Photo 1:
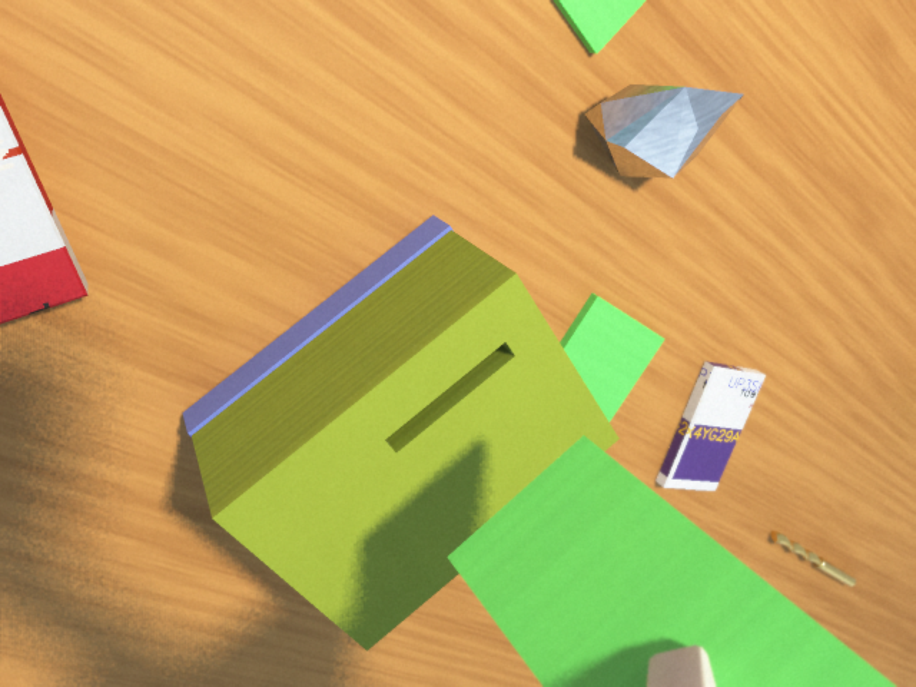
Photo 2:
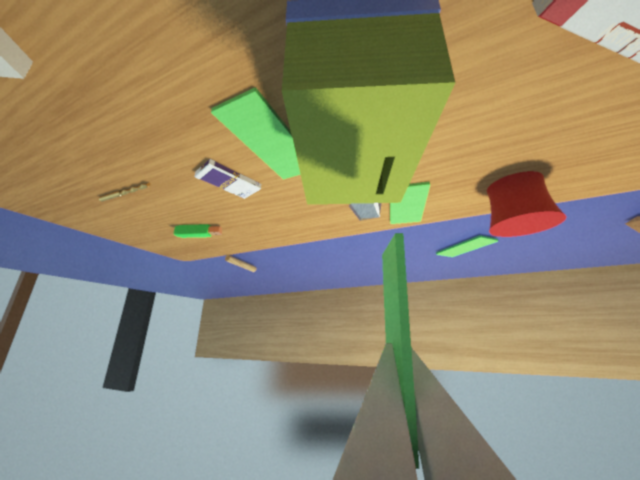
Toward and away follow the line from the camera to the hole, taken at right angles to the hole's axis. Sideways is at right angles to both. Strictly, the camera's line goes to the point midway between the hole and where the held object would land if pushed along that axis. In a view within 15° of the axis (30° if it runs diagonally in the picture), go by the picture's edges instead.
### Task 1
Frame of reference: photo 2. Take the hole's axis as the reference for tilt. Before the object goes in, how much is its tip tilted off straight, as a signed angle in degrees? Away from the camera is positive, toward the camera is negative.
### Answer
-2.2°

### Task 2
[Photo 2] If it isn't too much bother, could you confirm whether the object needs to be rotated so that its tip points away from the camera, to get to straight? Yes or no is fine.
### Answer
Yes

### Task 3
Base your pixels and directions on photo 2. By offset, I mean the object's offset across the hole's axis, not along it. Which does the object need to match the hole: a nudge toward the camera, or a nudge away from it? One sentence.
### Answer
It needs a nudge away from the camera.

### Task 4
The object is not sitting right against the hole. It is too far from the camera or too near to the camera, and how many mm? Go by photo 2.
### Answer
Too near to the camera, by 2.8 mm.

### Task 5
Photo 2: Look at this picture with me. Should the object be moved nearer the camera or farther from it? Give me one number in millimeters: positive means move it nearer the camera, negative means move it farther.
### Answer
-2.8 mm

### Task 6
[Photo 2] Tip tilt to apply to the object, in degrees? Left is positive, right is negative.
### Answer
+2.0°

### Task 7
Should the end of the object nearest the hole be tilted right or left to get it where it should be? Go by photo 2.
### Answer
left
